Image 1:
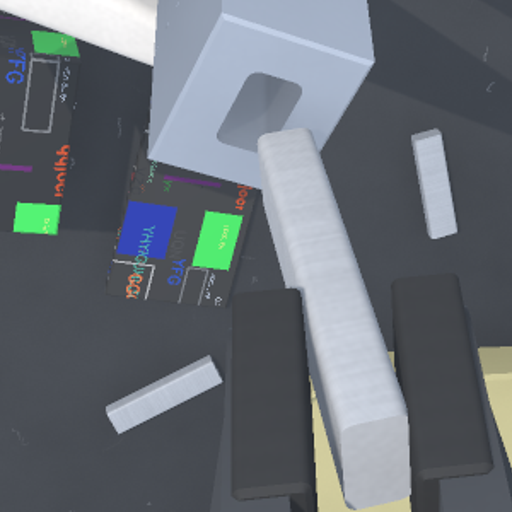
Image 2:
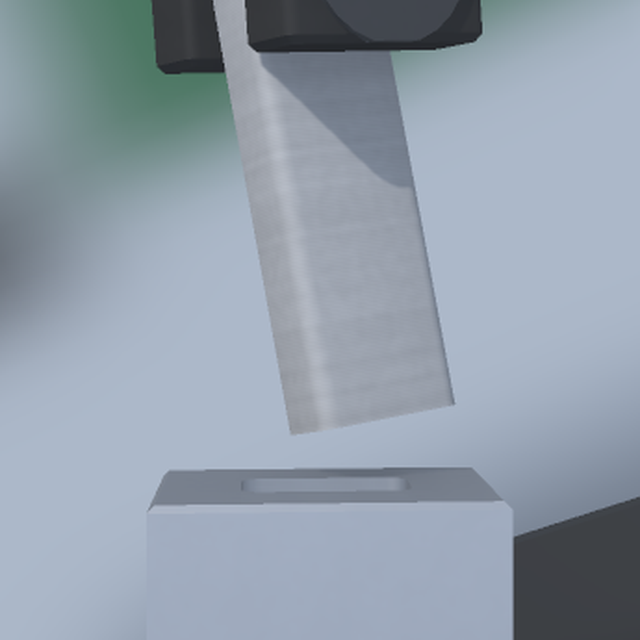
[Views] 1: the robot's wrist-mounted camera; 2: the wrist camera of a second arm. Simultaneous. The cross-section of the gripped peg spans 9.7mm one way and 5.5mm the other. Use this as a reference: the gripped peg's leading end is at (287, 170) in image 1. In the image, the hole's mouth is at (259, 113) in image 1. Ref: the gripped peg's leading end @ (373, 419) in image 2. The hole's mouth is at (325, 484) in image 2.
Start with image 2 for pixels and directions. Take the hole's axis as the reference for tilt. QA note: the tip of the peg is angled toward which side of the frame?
Right

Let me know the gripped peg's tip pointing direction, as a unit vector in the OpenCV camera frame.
[0.18, 0.98, -0.05]

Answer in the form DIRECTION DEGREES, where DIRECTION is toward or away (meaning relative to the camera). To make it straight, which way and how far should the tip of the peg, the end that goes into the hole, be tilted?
away 4.5

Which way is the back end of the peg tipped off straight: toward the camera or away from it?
The back end is tipped away from the camera.

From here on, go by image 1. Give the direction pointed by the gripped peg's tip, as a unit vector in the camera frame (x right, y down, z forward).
[-0.28, -0.55, 0.79]

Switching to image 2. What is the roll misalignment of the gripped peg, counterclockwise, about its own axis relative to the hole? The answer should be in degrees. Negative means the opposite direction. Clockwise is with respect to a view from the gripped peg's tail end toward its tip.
+26.7

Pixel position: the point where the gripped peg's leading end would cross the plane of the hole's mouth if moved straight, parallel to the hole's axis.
(373, 474)

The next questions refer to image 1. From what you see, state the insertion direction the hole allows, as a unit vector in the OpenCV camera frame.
[-0.12, -0.66, 0.74]

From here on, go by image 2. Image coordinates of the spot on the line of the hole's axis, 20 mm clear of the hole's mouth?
(325, 146)

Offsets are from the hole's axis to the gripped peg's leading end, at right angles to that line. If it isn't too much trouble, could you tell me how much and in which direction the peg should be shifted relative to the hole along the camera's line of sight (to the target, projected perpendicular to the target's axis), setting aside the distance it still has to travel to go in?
4.4 mm toward the camera

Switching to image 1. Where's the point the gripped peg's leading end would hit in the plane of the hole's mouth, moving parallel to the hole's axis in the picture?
(286, 146)

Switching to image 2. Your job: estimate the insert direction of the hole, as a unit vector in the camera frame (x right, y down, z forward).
[0.00, 1.00, 0.02]

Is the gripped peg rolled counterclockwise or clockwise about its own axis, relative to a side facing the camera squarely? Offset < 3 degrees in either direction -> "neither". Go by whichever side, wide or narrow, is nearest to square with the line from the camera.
counterclockwise

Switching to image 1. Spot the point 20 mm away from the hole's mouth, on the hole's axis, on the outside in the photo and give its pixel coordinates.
(263, 266)

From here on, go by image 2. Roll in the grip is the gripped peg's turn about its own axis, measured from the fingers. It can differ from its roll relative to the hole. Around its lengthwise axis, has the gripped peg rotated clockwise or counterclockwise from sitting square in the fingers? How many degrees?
0.5 degrees clockwise

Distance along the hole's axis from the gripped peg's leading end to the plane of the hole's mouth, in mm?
3.4 mm

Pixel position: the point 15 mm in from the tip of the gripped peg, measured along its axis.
(330, 182)

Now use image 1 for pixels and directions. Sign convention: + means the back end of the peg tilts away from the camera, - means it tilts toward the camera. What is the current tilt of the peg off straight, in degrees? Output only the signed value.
-7.1

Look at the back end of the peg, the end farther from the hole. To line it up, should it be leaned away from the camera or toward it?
Away
